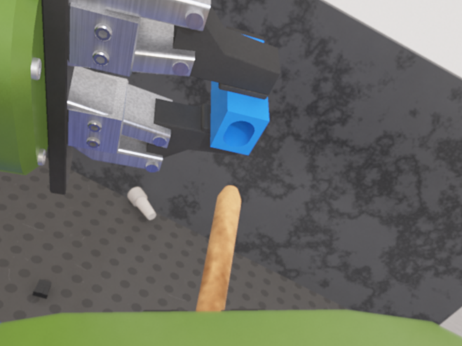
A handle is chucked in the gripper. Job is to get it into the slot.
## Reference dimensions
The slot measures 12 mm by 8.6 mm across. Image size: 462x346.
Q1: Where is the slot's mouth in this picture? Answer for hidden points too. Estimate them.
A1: [238, 134]

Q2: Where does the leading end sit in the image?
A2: [230, 192]

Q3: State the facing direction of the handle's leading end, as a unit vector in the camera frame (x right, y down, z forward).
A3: [0.15, -0.84, 0.52]

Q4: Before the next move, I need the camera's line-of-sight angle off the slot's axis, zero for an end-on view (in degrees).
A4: 48

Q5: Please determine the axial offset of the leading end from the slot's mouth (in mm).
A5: 22

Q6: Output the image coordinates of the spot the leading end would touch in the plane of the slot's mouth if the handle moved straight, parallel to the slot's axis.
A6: [230, 133]

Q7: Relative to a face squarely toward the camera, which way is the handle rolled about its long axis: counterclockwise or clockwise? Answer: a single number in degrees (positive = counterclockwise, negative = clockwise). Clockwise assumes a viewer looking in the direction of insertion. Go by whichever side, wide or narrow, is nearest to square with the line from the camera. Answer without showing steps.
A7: 3

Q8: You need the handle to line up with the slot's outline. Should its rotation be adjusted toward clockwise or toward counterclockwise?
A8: It should be adjusted toward clockwise.

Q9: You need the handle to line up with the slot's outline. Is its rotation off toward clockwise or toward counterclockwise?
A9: It's off toward counterclockwise.

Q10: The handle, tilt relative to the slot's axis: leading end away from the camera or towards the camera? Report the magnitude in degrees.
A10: 4 deg away

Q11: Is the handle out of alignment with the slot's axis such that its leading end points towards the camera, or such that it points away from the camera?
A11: away
